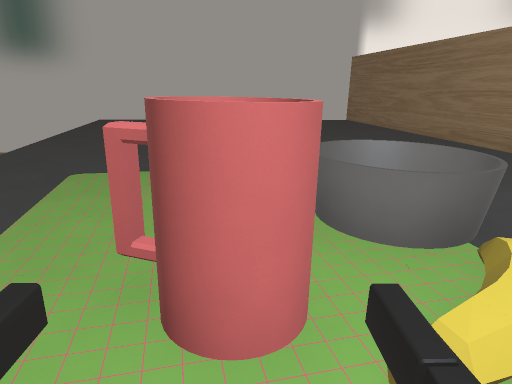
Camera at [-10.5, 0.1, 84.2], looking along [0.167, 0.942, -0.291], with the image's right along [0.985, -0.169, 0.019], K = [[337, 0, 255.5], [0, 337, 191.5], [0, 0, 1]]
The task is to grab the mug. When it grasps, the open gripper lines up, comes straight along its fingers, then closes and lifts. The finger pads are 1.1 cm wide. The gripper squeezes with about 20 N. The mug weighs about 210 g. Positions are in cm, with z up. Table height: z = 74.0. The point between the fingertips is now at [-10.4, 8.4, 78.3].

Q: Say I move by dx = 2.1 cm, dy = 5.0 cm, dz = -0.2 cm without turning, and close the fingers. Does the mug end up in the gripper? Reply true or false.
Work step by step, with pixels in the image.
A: Open fingertips: [147, 233] and [356, 234]
Their height above the table: 4.2 cm
Way in: clear.
The fingers overlap it by 2.8 cm from their tips.
Width at the pads: 6.7 cm
Once gripped, the pads press on it about 10° from head-on.
Weight: about 210 g
Center of mass: [221, 221]
The pads can hold that.
Answer: true
